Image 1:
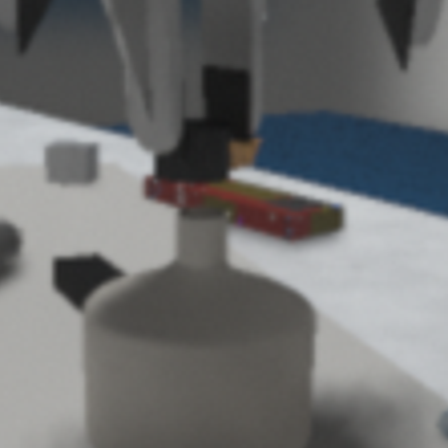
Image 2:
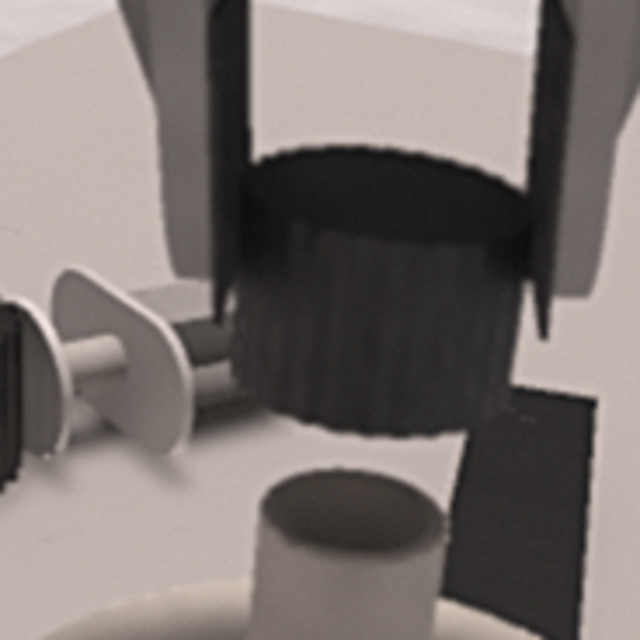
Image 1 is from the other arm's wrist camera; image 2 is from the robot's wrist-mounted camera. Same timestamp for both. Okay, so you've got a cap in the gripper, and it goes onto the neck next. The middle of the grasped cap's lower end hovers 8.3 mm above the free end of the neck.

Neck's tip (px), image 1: (202, 212)
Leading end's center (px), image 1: (191, 176)
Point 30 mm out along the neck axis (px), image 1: (205, 95)
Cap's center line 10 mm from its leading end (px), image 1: (192, 138)
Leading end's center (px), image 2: (370, 375)
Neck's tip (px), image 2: (354, 511)
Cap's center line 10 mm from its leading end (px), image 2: (385, 243)
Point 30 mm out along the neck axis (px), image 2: (401, 96)
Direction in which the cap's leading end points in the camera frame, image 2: [-0.14, 0.86, 0.49]
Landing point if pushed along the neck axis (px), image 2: (359, 475)
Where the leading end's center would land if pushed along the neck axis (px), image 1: (190, 208)

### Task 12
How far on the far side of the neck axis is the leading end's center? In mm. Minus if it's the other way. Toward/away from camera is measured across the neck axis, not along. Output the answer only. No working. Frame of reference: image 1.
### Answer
4.6

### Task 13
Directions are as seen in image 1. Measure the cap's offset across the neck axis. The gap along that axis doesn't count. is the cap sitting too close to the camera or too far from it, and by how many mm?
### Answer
too far from the camera, 4.6 mm

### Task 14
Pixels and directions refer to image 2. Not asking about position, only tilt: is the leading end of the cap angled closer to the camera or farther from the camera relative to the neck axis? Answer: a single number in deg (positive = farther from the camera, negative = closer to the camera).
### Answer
0
